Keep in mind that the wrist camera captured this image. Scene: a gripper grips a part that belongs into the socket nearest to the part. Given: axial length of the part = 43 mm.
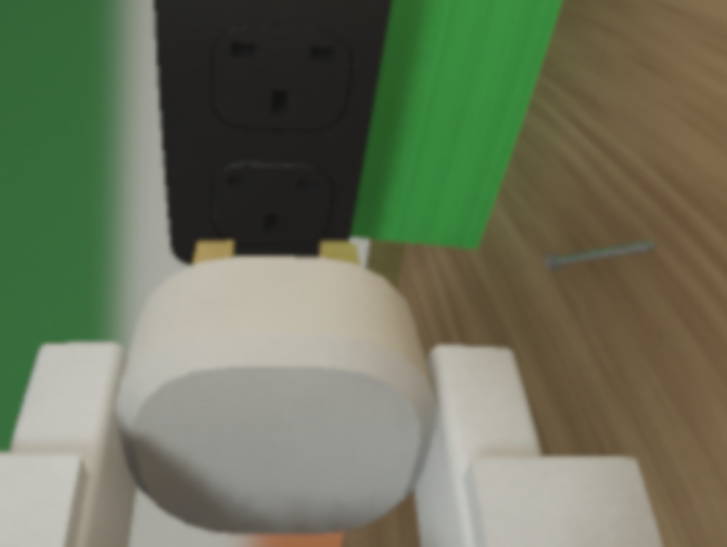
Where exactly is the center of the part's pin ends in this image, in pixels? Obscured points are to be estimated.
(276, 292)
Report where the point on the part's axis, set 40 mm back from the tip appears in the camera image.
(276, 450)
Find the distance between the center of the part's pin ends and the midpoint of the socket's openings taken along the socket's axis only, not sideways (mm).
85.3 mm
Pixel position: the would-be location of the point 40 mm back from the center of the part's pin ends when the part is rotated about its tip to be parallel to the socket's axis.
(275, 478)
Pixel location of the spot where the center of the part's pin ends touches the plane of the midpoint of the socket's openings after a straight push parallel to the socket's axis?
(279, 91)
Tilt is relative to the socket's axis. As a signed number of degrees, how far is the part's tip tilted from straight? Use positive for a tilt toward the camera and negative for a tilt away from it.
-10°
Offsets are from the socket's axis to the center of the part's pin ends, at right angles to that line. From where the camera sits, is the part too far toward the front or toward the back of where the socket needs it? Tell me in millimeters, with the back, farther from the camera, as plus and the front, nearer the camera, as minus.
+3.4 mm
